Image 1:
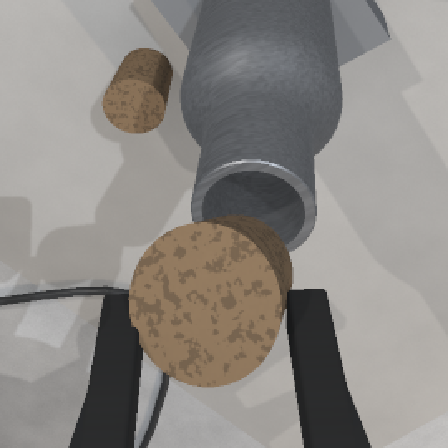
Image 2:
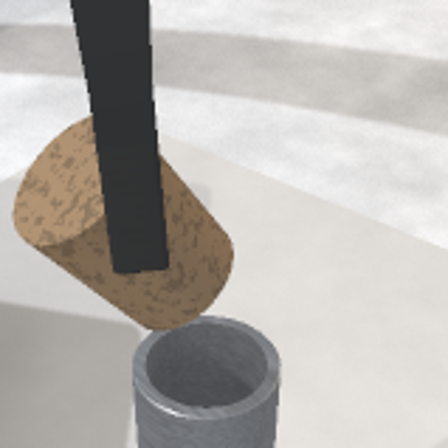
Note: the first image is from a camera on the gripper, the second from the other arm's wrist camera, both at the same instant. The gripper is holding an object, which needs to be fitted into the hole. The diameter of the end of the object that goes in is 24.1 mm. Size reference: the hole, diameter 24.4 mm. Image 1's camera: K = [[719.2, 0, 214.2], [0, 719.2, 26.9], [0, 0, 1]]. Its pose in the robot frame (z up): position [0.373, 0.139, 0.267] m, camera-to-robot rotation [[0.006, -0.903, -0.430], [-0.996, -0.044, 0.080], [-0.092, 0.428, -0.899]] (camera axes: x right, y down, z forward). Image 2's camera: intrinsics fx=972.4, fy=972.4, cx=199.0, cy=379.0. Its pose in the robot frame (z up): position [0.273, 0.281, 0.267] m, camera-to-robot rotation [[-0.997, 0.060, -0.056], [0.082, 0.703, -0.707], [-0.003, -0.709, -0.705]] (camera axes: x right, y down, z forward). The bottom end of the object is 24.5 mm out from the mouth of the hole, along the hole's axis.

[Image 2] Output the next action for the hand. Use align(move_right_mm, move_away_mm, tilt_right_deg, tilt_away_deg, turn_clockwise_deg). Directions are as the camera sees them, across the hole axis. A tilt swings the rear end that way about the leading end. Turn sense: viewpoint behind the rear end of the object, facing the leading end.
align(4.9, 2.7, 33, 12, 0)
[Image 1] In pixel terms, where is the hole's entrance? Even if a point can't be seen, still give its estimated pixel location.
(253, 213)
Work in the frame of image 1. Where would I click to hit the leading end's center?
(237, 272)
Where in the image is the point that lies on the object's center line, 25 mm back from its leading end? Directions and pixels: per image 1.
(210, 297)
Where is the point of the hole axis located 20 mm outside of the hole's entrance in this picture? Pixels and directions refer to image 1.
(249, 275)
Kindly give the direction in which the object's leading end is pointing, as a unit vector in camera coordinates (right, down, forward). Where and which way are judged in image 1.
[0.21, 0.16, 0.96]
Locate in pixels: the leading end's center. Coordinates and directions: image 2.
(179, 275)
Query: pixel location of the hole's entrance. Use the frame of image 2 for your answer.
(206, 363)
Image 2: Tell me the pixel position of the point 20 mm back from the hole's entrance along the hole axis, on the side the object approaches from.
(206, 285)
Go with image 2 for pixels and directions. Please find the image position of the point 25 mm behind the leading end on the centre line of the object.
(92, 194)
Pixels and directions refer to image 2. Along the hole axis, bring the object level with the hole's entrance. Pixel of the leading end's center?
(181, 373)
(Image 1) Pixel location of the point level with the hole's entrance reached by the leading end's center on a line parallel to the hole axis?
(243, 194)
